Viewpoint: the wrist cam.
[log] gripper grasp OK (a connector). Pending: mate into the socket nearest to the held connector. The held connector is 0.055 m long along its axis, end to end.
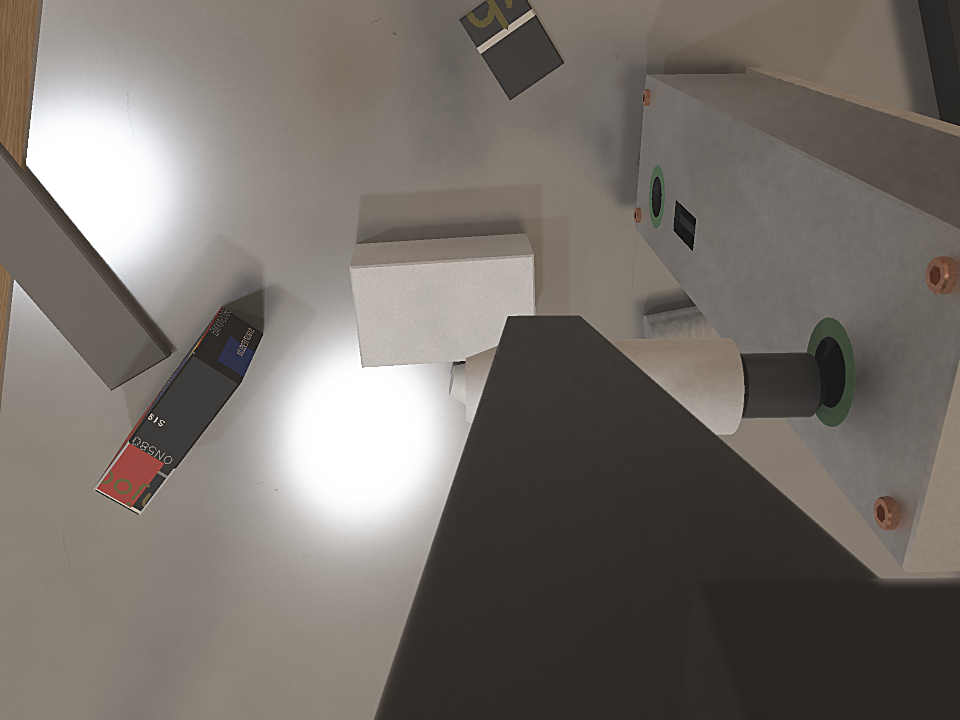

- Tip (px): (817, 384)
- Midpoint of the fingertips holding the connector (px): (541, 377)
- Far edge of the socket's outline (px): (813, 372)
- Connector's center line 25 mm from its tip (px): (658, 386)
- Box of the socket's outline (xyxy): [813, 336, 846, 407]
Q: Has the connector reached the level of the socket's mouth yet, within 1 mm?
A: Yes
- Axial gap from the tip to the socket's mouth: 0 mm
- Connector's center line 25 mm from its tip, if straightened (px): (660, 388)
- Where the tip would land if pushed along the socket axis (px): (818, 384)
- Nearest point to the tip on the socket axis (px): (827, 372)
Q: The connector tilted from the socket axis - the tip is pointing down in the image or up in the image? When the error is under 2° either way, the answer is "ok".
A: ok
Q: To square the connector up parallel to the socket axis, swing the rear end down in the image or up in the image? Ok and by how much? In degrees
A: 1° down
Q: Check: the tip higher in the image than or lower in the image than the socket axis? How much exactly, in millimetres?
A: 2 mm lower
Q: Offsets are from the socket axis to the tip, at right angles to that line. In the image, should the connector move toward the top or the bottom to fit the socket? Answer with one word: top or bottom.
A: top
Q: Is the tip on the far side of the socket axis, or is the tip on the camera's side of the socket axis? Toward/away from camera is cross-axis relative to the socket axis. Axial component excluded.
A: Far side
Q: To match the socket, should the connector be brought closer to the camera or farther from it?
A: Closer
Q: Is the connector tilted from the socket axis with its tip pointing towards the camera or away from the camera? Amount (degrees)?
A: 2° towards
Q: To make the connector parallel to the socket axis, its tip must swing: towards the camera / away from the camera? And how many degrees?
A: 2° away
